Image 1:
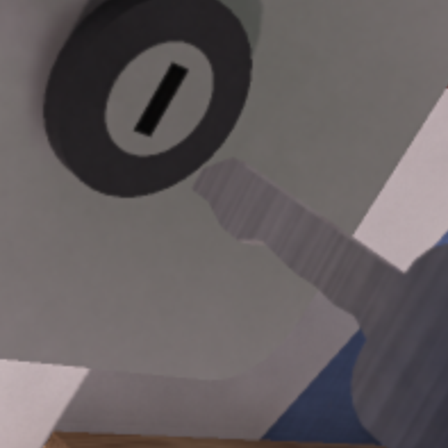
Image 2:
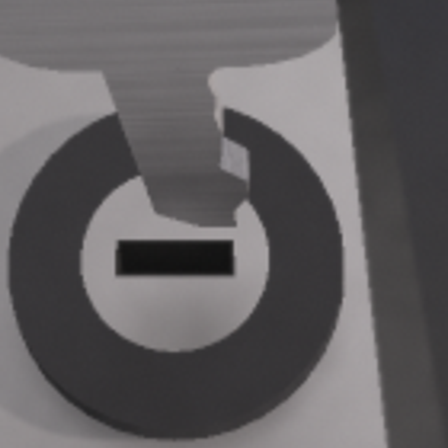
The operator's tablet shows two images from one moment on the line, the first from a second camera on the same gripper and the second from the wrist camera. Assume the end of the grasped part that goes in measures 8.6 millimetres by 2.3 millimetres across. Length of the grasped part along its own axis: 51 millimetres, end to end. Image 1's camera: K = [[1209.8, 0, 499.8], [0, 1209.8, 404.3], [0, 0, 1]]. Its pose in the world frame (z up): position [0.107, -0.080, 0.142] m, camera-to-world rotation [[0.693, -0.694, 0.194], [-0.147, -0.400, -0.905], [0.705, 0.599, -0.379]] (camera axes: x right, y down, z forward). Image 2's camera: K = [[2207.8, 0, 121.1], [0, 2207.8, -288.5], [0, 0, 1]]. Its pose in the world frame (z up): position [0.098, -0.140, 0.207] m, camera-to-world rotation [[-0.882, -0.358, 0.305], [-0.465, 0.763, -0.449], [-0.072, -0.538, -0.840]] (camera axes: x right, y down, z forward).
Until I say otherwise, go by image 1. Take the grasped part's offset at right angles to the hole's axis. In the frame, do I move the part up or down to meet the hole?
up
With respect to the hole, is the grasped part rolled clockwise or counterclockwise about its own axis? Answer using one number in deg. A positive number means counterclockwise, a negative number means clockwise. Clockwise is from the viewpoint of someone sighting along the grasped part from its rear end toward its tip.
0
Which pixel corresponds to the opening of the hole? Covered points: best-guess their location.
[160, 99]
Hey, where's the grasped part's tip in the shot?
[203, 181]
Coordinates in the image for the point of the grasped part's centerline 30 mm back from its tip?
[393, 317]
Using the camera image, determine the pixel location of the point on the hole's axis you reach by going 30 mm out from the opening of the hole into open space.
[330, 242]
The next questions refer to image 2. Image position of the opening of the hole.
[174, 258]
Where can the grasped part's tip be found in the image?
[219, 211]
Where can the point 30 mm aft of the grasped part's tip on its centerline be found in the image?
[167, 41]
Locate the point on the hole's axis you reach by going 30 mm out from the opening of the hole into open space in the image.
[151, 108]
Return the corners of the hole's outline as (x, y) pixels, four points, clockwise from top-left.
[116, 239], [234, 239], [234, 276], [115, 276]
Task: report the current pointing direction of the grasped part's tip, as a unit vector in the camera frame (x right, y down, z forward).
[0.14, 0.54, 0.83]
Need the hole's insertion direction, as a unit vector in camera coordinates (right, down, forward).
[0.07, 0.54, 0.84]
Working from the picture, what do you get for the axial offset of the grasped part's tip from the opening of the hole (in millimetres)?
11.8 mm
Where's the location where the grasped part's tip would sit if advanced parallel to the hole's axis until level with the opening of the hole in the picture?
[224, 264]
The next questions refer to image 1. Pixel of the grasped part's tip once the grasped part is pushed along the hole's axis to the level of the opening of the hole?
[141, 127]
